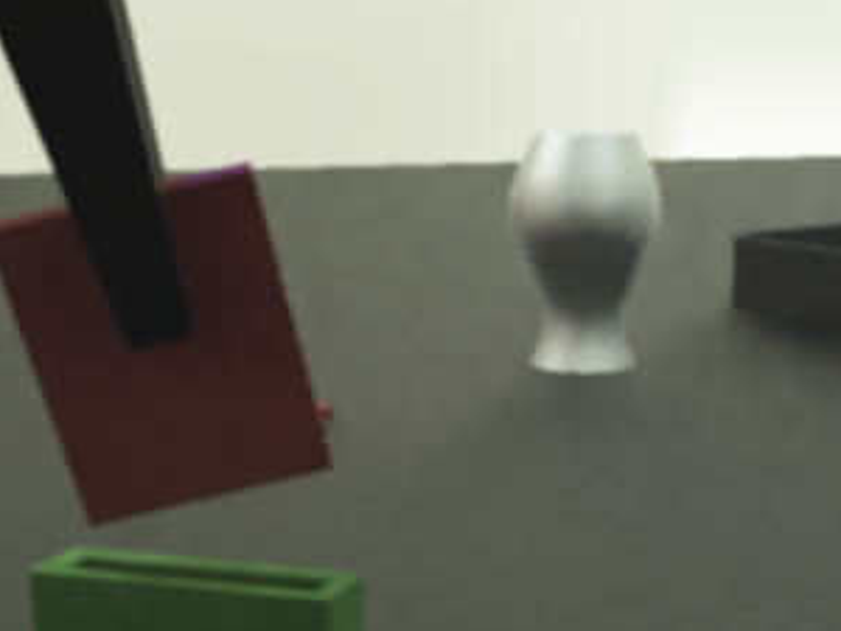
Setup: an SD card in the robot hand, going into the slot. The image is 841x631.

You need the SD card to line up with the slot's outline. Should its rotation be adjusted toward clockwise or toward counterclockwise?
It should be adjusted toward clockwise.

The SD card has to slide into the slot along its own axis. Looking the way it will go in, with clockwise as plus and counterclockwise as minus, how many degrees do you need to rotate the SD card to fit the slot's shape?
+26°

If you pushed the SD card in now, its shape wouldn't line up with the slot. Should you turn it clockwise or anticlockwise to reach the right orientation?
Turn it clockwise.

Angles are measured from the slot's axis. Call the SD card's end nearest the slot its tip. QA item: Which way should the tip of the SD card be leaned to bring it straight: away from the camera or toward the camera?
The tip should be leaned 19° toward the camera.

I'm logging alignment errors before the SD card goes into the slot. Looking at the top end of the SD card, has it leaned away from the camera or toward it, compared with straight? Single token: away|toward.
toward

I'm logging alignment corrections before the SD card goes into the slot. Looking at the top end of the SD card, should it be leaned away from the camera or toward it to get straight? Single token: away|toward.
away

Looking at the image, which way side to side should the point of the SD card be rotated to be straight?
Left

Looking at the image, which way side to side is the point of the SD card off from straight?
Right

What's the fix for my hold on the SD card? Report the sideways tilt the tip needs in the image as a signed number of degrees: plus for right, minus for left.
-13°

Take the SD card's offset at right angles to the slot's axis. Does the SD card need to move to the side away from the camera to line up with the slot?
No

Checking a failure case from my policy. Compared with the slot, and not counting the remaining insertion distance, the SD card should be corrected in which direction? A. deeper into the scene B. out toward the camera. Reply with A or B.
B

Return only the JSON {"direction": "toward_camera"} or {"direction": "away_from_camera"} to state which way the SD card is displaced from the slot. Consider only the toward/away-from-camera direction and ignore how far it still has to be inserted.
{"direction": "away_from_camera"}

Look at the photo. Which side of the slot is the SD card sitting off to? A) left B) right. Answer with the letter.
B

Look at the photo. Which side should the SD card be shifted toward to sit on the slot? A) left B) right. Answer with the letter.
A

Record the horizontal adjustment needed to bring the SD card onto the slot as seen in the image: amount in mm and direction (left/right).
1.8 mm left
